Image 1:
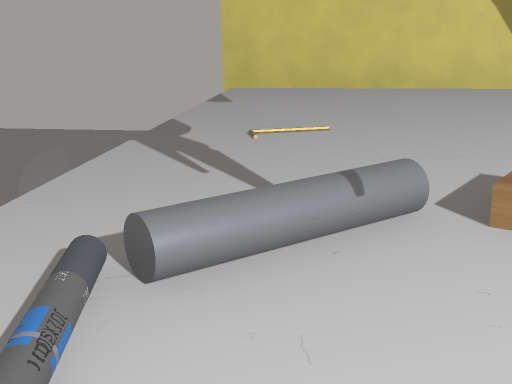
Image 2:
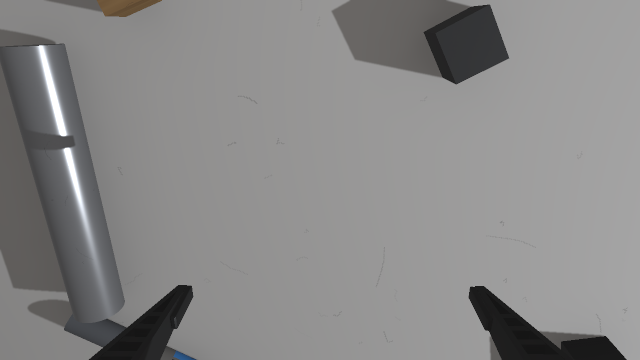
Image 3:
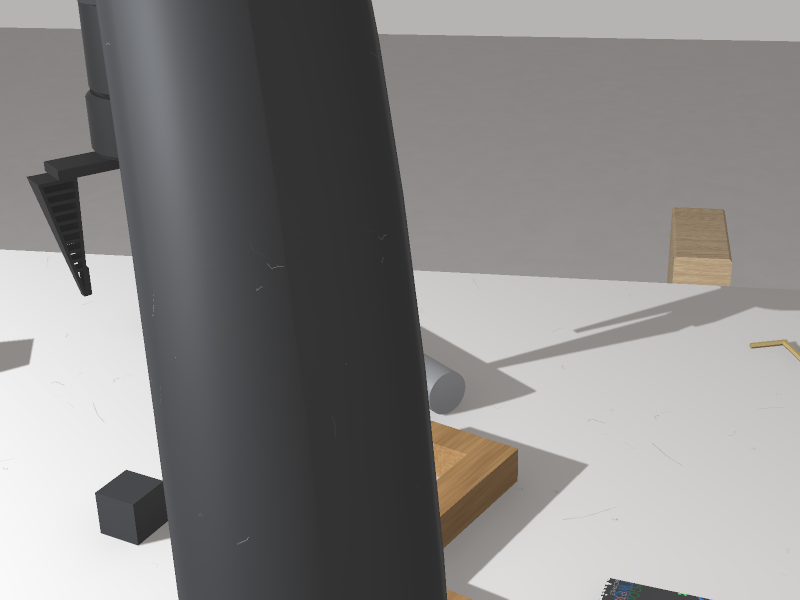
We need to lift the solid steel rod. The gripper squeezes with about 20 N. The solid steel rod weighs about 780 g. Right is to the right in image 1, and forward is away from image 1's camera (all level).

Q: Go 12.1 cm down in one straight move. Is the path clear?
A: No
